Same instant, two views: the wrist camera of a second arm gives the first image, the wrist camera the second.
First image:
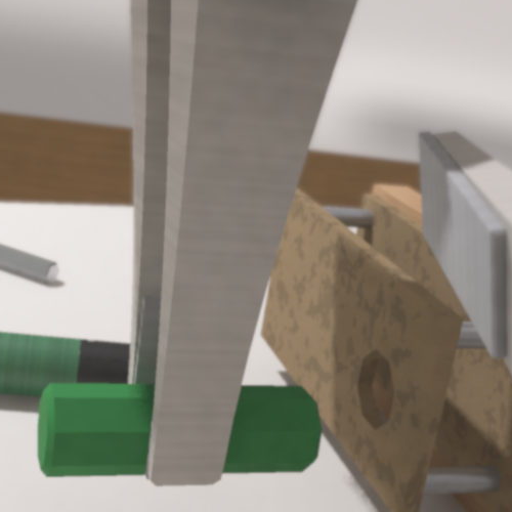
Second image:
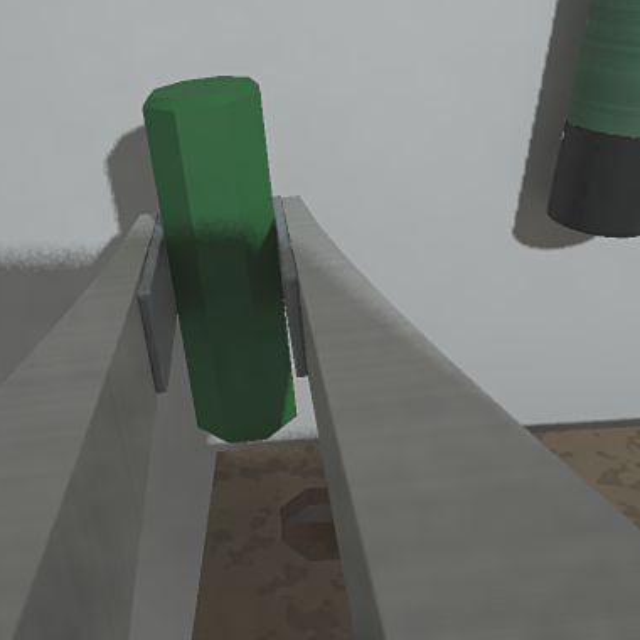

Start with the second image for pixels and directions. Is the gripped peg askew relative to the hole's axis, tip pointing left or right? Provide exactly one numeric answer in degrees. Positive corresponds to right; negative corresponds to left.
0

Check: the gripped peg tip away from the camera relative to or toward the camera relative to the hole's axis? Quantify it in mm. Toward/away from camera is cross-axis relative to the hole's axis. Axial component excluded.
3.7 mm away

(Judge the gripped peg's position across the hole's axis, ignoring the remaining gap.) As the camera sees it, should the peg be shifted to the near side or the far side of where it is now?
the near side

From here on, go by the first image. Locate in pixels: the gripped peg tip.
(307, 428)

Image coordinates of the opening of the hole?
(375, 389)

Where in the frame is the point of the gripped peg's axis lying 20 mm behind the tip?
(204, 429)

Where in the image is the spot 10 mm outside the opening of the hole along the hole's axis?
(329, 388)

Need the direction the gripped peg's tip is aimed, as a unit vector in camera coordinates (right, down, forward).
[0.96, 0.07, 0.28]

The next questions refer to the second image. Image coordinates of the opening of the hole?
(327, 521)

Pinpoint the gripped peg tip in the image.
(247, 415)

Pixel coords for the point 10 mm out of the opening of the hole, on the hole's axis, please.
(322, 468)

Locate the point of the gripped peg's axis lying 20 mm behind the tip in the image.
(230, 295)

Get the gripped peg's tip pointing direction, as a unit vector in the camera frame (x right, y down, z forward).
[0.13, 0.92, 0.37]

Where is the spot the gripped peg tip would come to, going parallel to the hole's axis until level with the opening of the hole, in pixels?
(261, 511)

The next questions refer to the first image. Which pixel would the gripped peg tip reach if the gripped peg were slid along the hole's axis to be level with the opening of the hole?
(395, 428)
